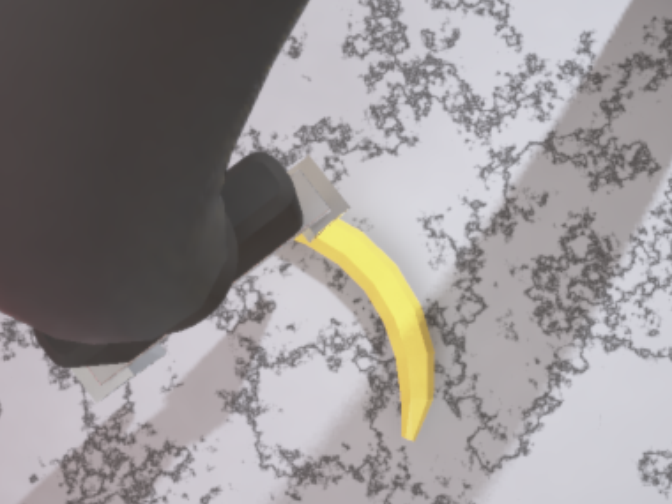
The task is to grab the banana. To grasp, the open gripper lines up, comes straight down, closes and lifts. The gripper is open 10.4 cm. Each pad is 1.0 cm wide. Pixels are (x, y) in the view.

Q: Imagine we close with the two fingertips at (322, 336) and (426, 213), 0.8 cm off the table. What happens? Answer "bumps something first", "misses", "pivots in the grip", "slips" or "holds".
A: holds
